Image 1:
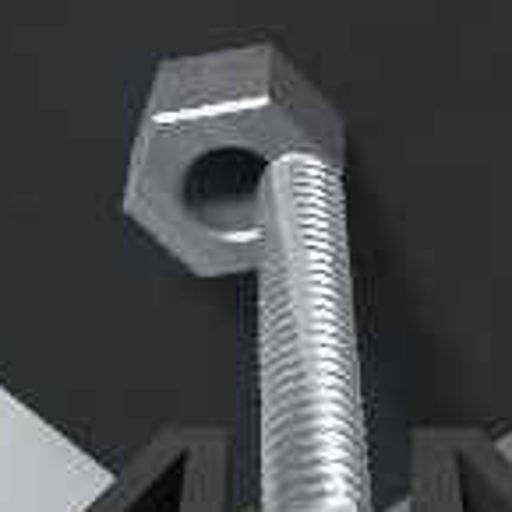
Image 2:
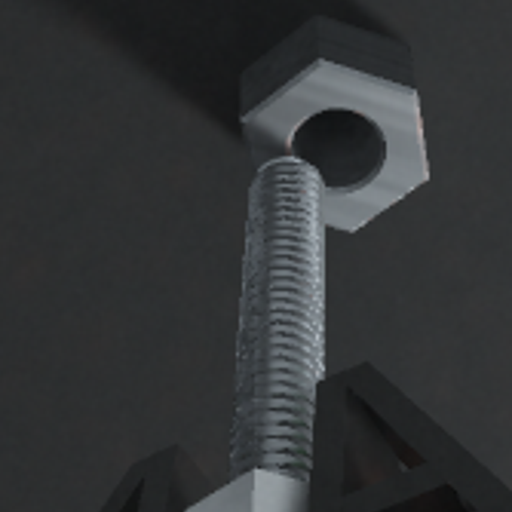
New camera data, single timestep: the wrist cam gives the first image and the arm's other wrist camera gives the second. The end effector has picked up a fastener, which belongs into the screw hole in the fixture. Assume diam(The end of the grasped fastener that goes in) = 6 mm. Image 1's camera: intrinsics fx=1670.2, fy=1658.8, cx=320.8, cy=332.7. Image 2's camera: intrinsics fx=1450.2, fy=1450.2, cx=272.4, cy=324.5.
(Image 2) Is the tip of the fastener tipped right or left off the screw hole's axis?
Right
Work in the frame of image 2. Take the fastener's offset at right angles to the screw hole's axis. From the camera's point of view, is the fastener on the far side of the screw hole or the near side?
The far side
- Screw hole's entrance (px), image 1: (232, 194)
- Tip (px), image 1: (300, 186)
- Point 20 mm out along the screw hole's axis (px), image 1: (217, 371)
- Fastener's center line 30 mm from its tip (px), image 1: (314, 475)
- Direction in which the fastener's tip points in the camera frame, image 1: [-0.04, -0.60, 0.80]
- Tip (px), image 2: (287, 186)
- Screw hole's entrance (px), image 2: (336, 151)
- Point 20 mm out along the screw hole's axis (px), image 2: (346, 302)
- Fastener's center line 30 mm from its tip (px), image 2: (276, 443)
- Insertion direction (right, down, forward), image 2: [0.00, -0.60, 0.80]
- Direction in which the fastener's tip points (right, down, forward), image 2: [0.03, -0.61, 0.79]
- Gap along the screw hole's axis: 0.2 mm
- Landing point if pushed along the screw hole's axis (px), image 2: (287, 184)
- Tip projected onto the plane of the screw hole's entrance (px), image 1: (300, 184)
